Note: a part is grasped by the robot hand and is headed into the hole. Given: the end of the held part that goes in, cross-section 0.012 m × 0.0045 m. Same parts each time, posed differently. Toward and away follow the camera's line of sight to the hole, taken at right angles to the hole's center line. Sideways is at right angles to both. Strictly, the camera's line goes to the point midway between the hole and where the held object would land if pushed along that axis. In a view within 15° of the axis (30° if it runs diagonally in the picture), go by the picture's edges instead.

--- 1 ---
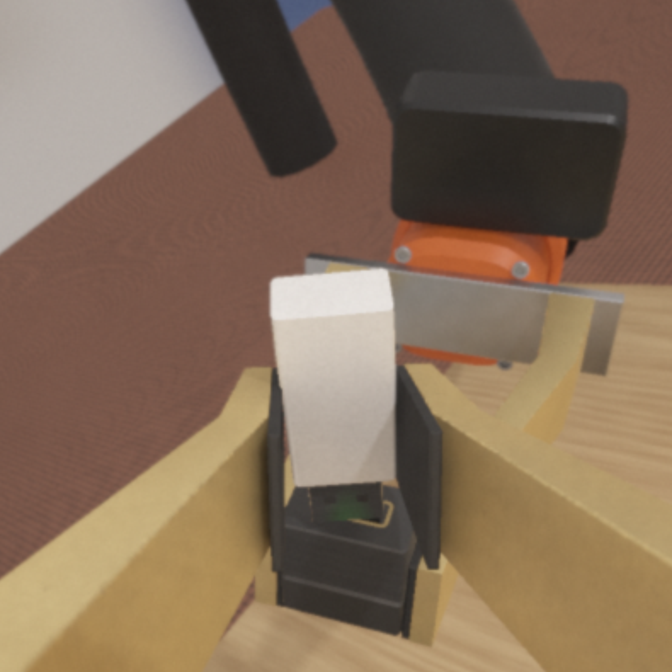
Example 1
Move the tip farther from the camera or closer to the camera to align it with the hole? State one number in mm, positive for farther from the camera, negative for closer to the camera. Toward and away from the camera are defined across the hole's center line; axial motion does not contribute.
4.1
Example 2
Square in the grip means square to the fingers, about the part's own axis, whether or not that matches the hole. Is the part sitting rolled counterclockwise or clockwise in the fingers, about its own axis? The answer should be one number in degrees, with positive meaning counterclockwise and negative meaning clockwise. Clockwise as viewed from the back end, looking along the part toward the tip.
0
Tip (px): [347, 510]
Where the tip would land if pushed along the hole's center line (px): [346, 524]

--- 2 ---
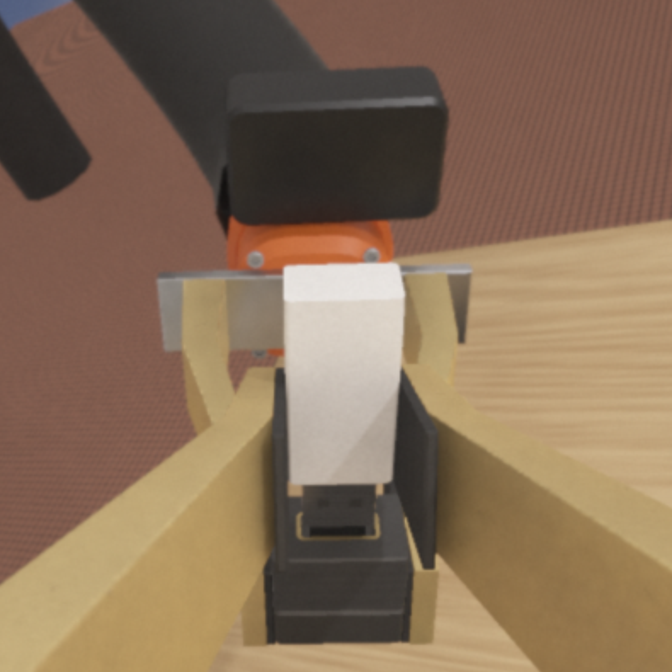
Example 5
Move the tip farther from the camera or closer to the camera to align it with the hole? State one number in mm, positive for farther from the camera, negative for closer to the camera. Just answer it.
0.0
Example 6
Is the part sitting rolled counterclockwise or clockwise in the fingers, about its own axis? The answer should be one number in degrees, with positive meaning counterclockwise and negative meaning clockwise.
0
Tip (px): [337, 517]
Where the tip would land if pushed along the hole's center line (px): [337, 525]

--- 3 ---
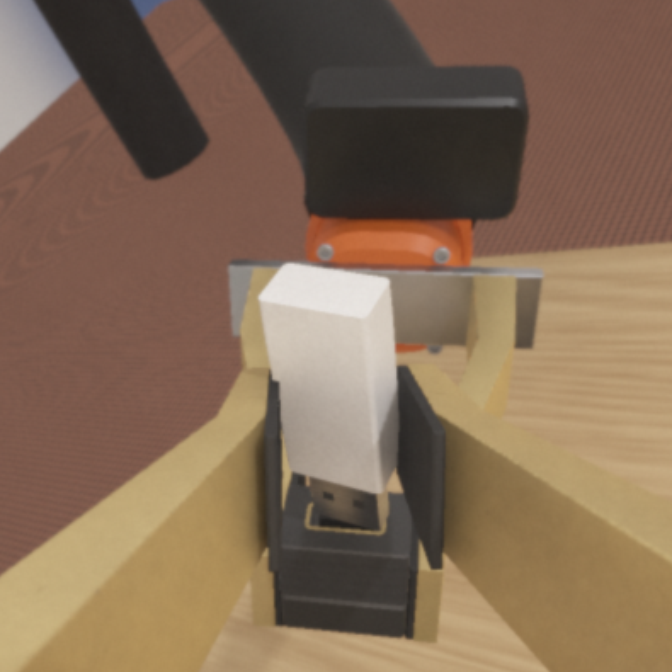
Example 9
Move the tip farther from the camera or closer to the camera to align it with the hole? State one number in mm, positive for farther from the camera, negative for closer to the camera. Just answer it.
2.9
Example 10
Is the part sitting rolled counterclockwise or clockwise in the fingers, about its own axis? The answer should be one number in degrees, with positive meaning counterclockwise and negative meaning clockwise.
-26
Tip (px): [351, 513]
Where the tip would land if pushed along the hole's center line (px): [351, 531]

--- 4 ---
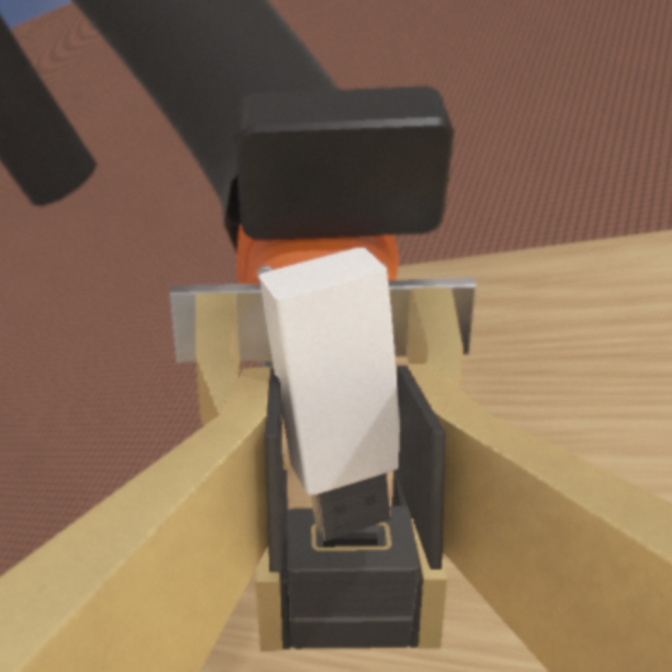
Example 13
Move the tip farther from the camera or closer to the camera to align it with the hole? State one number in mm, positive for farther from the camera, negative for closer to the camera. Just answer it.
5.9
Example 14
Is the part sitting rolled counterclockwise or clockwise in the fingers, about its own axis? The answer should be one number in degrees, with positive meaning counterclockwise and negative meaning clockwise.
17
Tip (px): [353, 523]
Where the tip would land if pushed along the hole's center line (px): [352, 562]

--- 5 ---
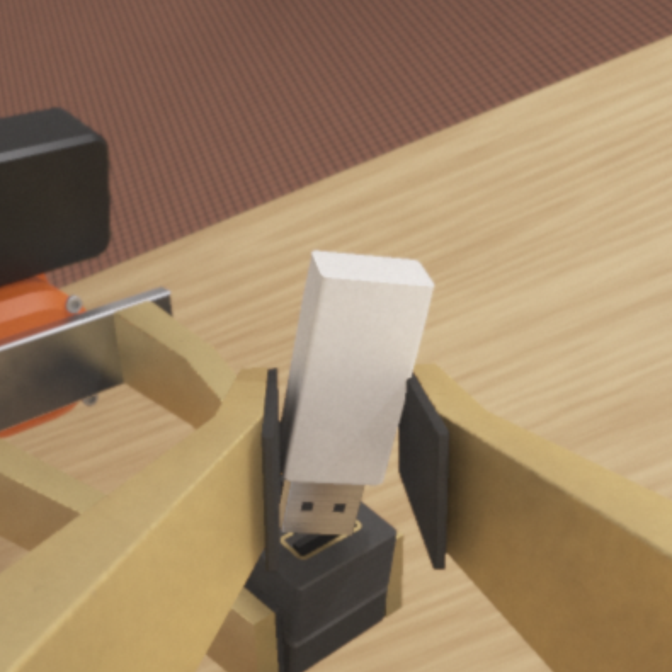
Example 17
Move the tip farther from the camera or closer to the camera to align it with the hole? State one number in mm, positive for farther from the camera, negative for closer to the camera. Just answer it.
2.0
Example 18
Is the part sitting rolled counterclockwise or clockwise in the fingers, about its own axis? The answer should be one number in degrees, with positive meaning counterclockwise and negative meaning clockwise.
8
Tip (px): [314, 525]
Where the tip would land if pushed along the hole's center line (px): [313, 540]

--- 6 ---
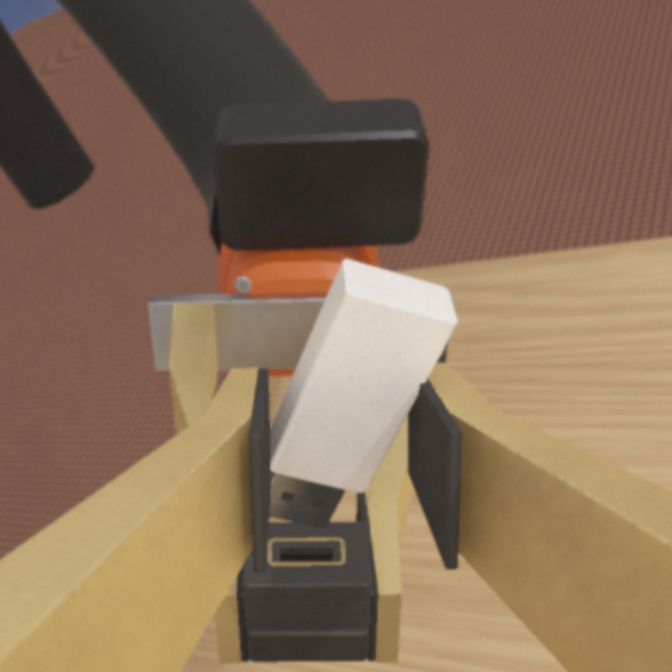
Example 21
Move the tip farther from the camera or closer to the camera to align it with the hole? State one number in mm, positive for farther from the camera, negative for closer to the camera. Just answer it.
3.4
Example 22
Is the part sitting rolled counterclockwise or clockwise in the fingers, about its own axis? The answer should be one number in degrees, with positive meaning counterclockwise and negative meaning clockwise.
0
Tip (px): [291, 512]
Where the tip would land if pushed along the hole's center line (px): [292, 566]

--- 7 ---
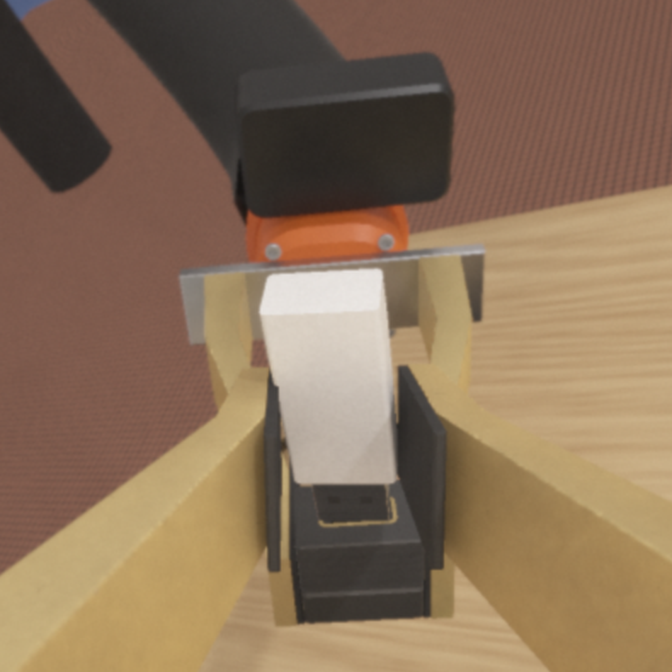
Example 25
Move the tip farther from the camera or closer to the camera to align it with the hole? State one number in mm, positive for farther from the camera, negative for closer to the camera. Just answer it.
6.7
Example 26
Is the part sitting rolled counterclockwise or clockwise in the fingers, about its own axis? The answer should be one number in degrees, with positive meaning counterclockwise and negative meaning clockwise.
-8
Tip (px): [354, 511]
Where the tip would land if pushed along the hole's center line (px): [356, 540]

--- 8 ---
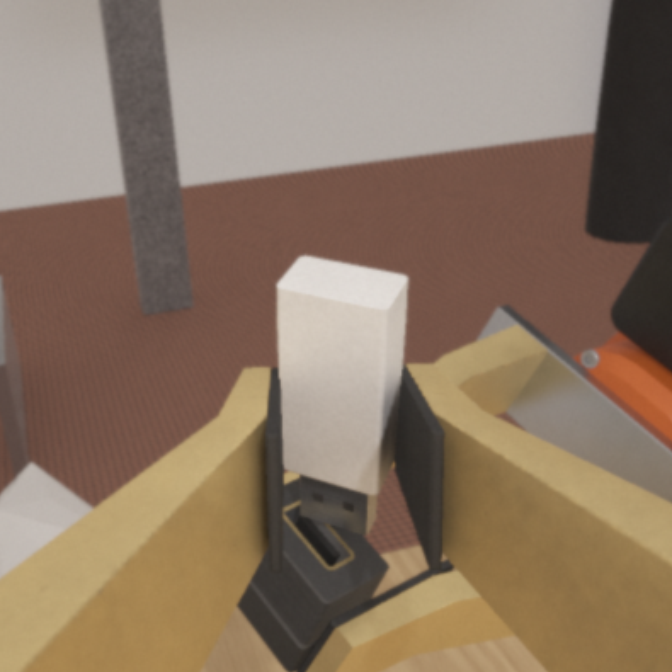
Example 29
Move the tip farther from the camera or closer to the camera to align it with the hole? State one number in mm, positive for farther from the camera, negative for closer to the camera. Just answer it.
-3.3
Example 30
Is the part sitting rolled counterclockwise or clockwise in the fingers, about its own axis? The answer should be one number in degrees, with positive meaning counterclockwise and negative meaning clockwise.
-24
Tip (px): [337, 517]
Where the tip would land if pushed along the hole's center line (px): [333, 525]
